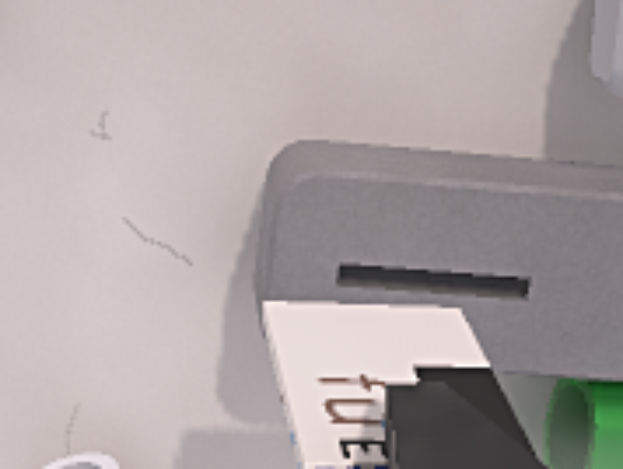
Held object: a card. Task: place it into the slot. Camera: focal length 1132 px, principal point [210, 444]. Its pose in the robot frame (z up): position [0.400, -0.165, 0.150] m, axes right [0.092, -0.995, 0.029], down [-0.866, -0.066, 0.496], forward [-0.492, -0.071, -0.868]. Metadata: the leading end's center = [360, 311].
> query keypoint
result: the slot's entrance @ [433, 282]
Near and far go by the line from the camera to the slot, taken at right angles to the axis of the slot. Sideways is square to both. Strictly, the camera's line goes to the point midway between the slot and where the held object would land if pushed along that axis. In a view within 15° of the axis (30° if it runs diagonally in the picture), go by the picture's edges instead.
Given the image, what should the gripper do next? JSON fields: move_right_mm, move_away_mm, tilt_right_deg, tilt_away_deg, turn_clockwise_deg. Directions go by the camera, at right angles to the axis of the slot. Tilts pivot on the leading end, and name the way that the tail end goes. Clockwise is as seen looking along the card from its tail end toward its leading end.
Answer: {"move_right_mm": 9.5, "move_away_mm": 5.0, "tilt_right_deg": 0, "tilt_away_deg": -8, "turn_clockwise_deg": 1}
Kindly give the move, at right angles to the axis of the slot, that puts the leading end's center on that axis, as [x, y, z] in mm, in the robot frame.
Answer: [0.9, -10.7, 0.0]
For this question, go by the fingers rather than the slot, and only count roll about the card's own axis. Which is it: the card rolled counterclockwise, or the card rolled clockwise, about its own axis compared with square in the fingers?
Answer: clockwise
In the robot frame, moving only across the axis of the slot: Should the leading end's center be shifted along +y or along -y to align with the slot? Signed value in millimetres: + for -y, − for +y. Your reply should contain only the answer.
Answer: 11
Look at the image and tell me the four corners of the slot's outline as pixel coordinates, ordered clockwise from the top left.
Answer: [339, 263], [531, 278], [526, 300], [335, 285]
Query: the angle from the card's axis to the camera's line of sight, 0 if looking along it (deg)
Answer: 32
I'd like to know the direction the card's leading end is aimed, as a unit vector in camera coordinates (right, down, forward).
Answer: [-0.09, -0.60, 0.80]
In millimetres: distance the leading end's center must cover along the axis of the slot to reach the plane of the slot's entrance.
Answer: 9 mm
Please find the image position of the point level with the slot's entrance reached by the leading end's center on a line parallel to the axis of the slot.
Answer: [350, 282]
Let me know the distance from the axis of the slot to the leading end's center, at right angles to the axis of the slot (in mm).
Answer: 11
